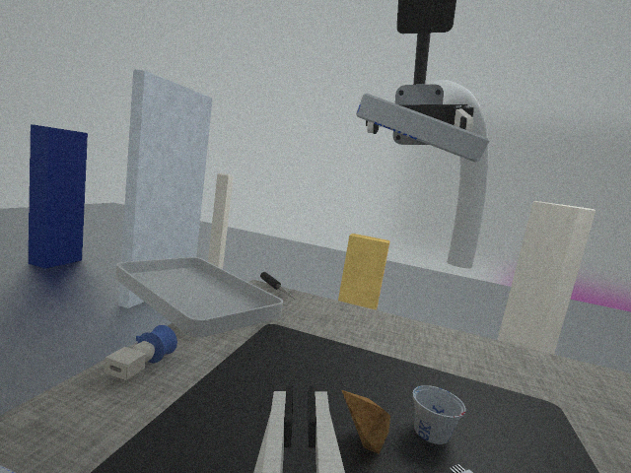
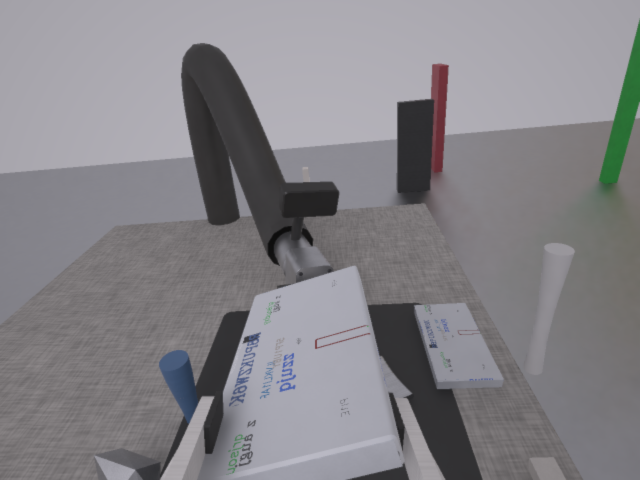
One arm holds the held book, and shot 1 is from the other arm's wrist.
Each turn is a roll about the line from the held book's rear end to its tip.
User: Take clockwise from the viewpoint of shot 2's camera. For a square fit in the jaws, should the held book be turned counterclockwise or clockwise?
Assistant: clockwise
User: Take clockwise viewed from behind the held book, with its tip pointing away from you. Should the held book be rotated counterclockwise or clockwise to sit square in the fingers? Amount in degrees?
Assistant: clockwise, 19.9 degrees
